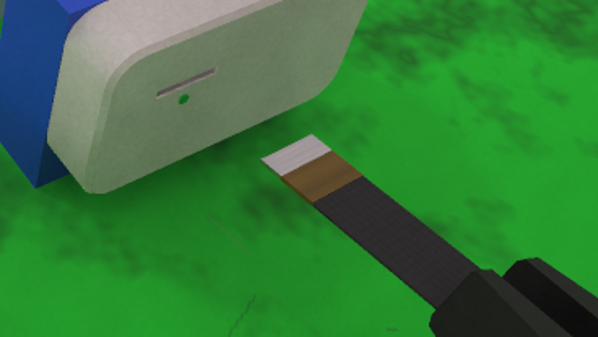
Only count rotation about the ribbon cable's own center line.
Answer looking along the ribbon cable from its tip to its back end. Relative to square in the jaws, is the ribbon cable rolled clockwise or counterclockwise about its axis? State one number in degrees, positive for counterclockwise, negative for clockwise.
-19.7
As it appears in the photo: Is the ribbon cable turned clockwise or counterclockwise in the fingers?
Counterclockwise
